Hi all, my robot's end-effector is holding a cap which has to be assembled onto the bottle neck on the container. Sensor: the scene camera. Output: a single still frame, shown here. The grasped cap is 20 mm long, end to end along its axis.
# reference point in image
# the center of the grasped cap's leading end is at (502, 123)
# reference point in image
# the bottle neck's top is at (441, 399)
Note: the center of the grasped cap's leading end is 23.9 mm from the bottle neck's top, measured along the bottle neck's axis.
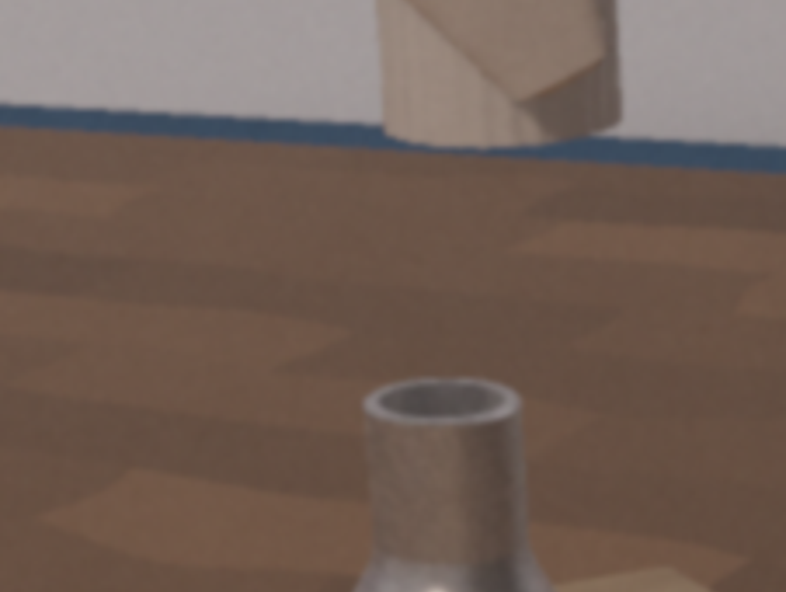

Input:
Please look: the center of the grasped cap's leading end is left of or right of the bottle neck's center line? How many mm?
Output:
6.0 mm right

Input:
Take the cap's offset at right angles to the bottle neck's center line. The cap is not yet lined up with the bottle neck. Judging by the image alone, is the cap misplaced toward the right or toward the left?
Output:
Toward the right

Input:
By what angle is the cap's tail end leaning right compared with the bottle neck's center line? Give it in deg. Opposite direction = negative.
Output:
0

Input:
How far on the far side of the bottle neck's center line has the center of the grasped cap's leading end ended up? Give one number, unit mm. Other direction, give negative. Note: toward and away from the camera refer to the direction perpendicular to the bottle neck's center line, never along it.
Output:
-5.4

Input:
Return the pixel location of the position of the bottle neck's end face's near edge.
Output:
(441, 422)

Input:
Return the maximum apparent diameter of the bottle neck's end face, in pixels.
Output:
156

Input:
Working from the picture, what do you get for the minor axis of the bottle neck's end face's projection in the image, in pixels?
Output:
44

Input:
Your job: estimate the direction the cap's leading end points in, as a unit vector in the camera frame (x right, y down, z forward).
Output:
[0.09, 0.99, 0.13]

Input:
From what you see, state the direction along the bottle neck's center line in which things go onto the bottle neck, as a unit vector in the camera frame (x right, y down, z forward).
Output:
[0.09, 0.99, 0.13]

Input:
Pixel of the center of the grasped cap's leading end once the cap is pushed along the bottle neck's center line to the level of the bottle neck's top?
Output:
(519, 417)

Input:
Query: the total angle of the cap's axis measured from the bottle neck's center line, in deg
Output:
0
